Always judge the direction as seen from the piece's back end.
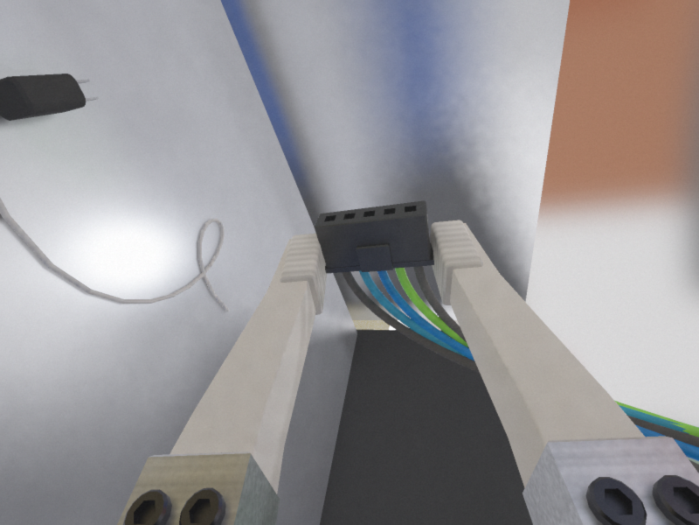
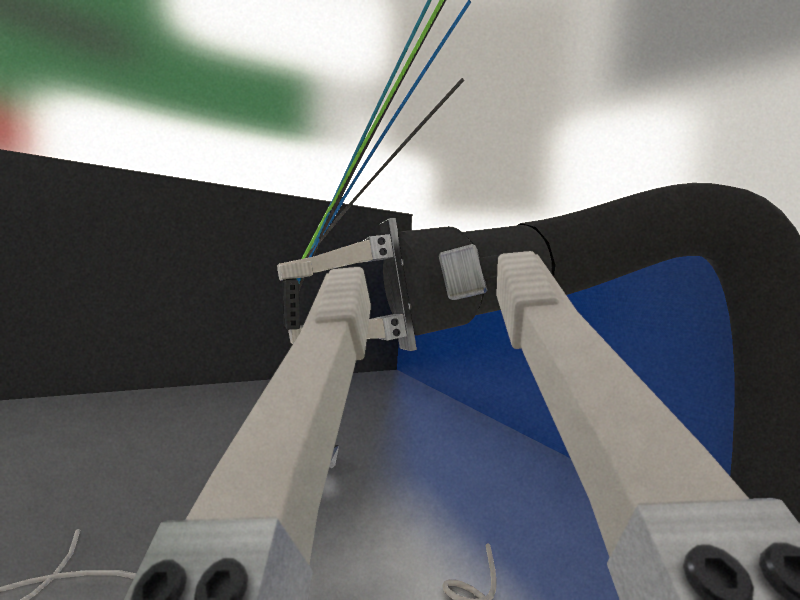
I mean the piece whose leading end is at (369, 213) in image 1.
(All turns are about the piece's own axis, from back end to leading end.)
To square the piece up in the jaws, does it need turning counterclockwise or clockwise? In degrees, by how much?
8° clockwise
